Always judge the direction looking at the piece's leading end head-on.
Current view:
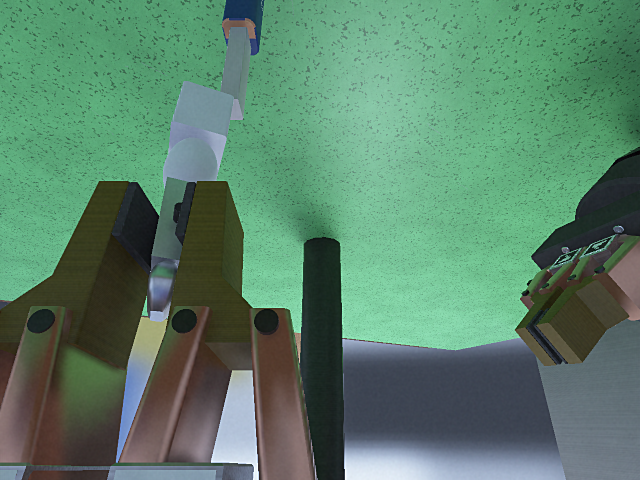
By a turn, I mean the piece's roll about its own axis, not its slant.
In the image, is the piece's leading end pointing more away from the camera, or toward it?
away
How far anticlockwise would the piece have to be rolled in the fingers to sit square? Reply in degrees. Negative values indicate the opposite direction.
-22.2
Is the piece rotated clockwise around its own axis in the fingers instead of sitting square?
no
